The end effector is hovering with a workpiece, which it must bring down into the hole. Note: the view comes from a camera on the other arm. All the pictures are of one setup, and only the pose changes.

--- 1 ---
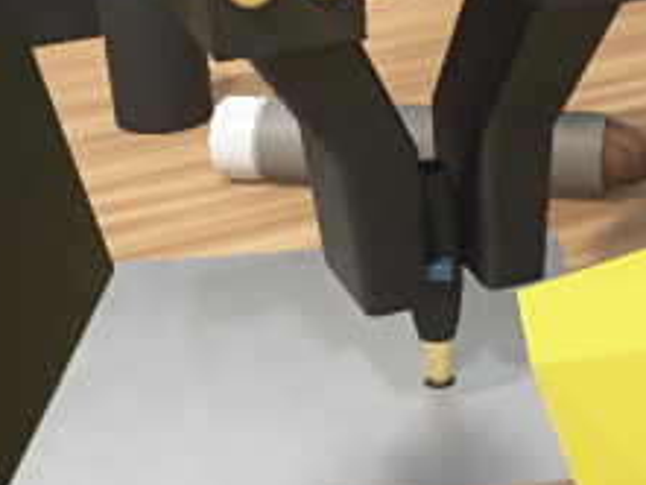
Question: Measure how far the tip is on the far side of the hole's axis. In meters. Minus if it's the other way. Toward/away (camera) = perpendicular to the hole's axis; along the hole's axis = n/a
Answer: 0.000
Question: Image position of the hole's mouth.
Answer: (440, 380)
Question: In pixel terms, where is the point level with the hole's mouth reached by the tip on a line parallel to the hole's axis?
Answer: (440, 380)
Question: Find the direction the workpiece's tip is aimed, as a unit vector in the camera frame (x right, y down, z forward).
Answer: [0.01, 0.92, 0.39]

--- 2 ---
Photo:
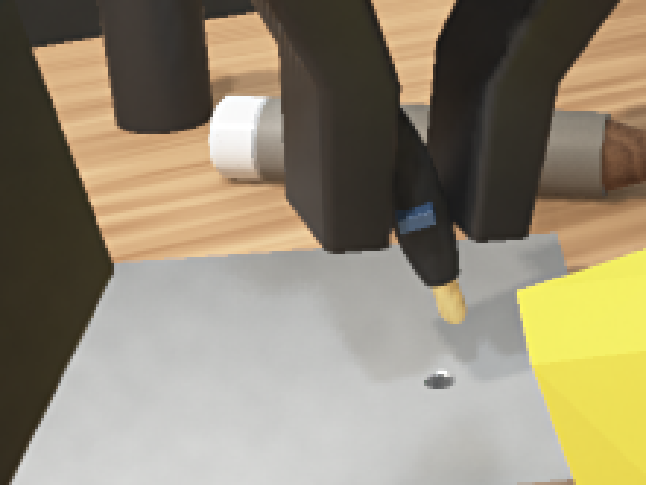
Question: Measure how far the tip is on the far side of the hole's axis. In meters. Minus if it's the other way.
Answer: 0.000
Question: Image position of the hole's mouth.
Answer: (440, 380)
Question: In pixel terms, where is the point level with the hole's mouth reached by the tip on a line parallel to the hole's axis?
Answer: (459, 377)
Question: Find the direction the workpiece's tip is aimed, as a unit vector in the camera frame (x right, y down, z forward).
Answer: [0.24, 0.85, 0.47]

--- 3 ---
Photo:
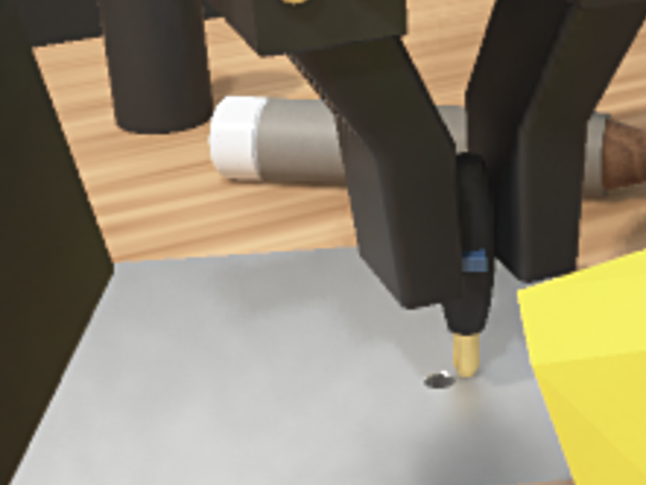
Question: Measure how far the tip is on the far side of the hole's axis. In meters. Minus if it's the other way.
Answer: 0.001
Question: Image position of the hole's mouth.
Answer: (440, 380)
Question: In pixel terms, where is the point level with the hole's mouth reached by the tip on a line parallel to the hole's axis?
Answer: (466, 374)
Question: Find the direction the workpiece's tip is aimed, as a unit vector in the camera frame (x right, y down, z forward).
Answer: [-0.02, 0.93, 0.36]

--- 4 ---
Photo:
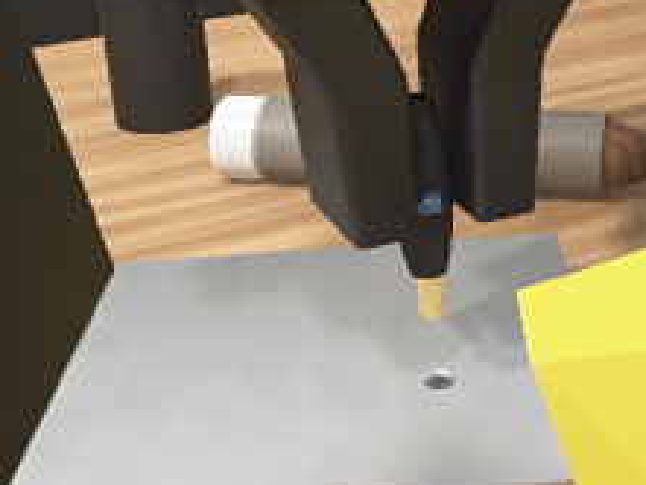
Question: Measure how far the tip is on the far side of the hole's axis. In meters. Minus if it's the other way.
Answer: 0.001
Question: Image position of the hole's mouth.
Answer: (440, 380)
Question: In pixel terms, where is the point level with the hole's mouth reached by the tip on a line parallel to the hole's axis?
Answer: (437, 376)
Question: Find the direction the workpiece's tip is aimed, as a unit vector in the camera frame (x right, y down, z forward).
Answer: [0.05, 0.91, 0.40]

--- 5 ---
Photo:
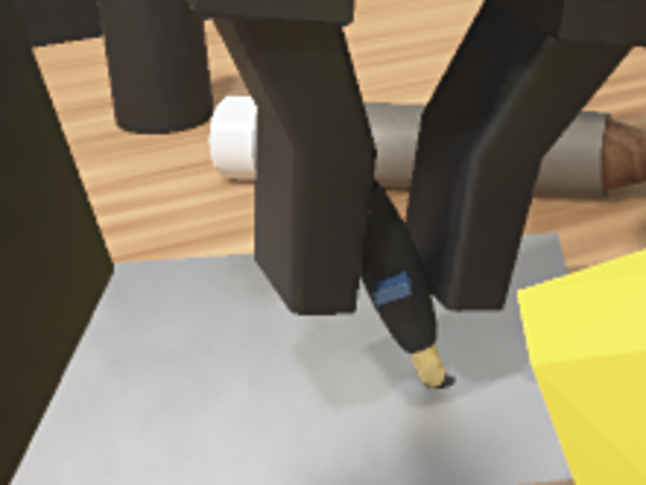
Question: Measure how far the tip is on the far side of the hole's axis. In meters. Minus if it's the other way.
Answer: -0.001
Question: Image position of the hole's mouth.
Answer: (440, 380)
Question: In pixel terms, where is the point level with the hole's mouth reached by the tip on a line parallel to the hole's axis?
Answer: (435, 384)
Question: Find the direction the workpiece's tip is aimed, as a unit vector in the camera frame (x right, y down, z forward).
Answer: [0.25, 0.83, 0.49]

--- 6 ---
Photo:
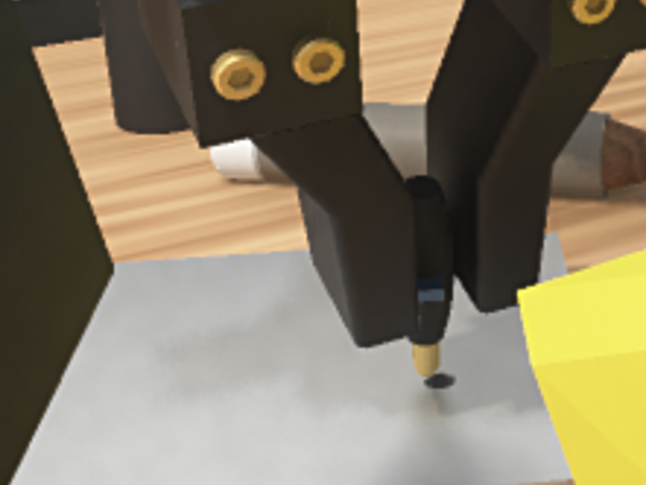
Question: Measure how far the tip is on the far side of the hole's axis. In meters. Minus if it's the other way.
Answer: 0.000
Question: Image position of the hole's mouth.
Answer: (440, 380)
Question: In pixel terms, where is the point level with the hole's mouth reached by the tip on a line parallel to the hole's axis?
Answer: (427, 382)
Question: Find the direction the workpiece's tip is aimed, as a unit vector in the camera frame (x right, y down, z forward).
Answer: [-0.04, 0.80, 0.60]

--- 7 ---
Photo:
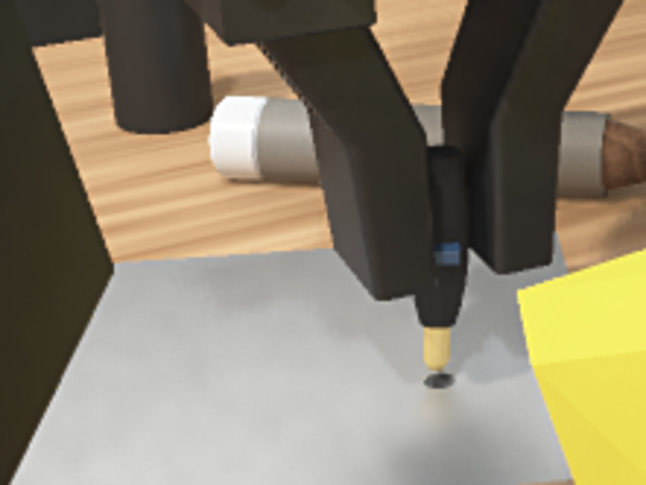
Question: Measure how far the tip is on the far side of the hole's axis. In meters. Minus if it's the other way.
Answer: 0.001
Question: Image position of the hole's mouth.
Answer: (440, 380)
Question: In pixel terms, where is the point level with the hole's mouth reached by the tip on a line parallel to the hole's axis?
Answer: (436, 376)
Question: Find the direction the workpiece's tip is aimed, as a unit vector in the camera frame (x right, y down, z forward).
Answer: [-0.07, 0.94, 0.35]
